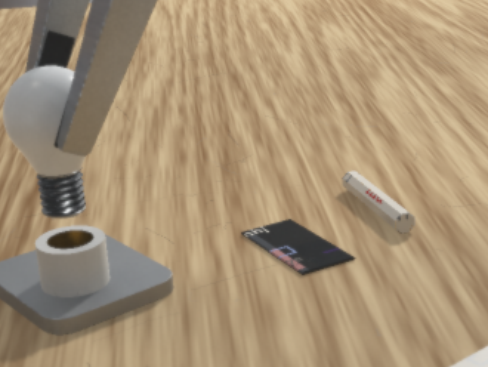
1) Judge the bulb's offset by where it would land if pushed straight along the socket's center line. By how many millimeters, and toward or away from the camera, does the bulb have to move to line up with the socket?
8 mm away from the camera.
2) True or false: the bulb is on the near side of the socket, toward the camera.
True
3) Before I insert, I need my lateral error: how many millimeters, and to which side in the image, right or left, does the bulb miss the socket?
1 mm, left
